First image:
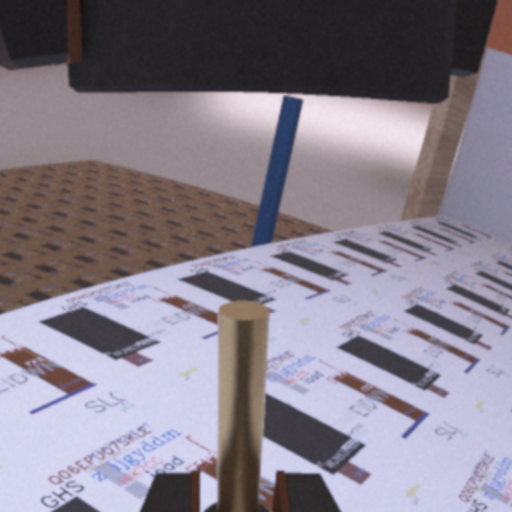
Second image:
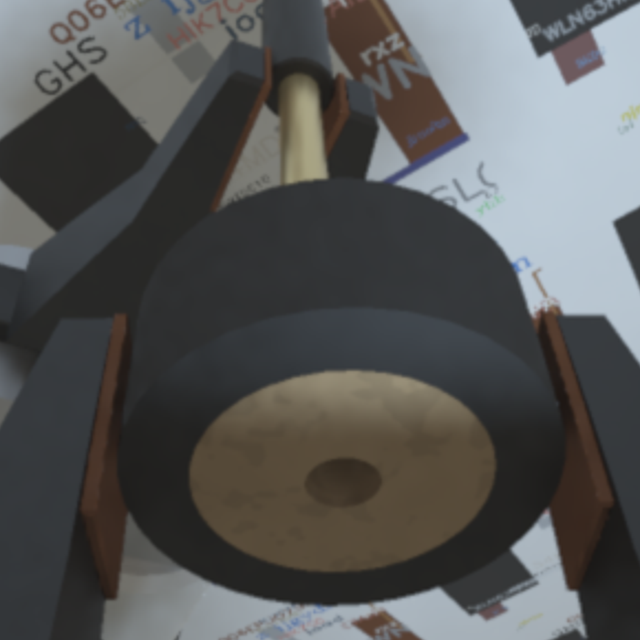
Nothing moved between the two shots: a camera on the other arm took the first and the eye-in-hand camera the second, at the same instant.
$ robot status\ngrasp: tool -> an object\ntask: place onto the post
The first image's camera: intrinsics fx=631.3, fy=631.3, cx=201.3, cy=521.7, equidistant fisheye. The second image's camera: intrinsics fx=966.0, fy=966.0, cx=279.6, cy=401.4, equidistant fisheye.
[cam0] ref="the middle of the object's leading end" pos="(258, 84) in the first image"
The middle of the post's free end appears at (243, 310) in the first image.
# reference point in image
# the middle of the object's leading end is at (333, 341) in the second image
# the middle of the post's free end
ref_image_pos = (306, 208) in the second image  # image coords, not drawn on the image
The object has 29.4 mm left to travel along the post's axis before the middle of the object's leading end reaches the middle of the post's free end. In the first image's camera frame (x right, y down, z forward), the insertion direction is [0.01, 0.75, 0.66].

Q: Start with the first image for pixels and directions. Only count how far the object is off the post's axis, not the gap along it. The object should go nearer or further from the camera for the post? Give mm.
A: Nearer, 2.2 mm.
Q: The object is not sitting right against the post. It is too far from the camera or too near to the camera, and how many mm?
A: Too far from the camera, by 2.2 mm.
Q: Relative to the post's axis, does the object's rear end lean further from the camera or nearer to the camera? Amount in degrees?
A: 0 degrees
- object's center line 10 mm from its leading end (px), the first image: (259, 5)
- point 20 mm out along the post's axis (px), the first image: (247, 160)
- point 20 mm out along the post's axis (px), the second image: (311, 299)
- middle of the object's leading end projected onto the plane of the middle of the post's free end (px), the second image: (321, 199)
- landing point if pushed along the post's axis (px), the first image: (253, 304)
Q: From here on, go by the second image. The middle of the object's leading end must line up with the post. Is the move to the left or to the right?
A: left
